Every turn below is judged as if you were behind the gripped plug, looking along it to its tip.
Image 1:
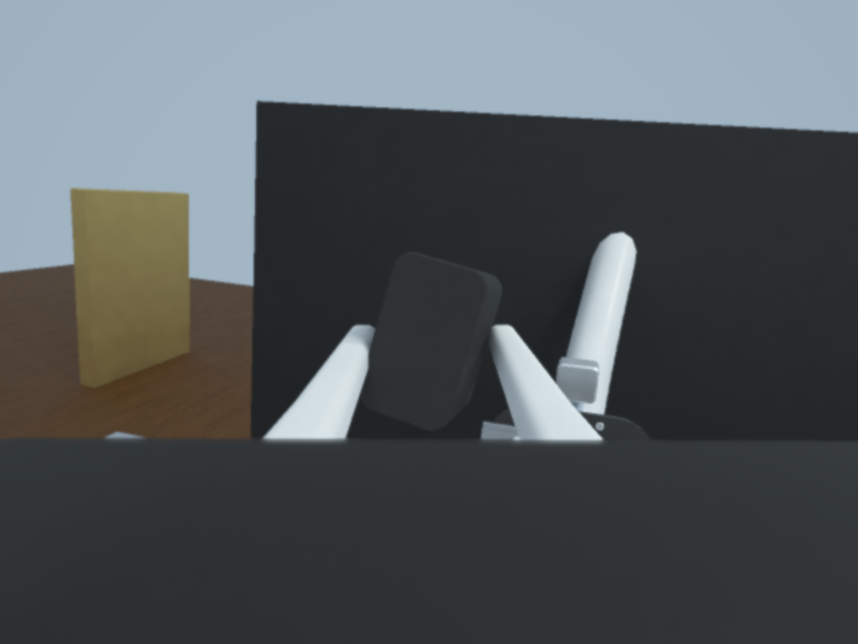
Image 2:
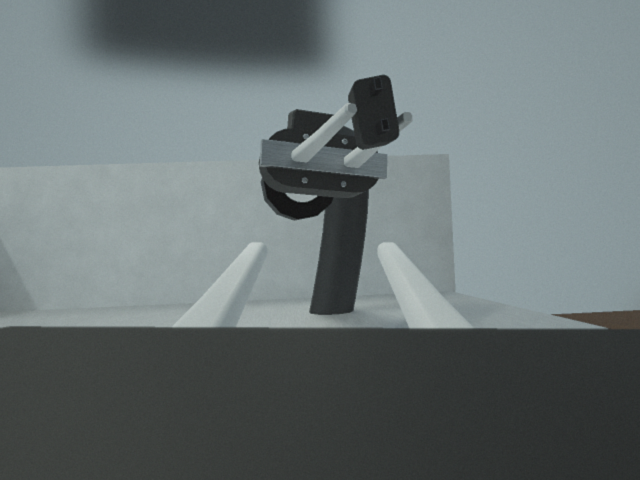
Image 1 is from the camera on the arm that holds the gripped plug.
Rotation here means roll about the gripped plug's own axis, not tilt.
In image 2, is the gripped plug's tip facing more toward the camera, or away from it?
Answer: toward

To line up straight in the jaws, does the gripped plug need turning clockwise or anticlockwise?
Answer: anticlockwise
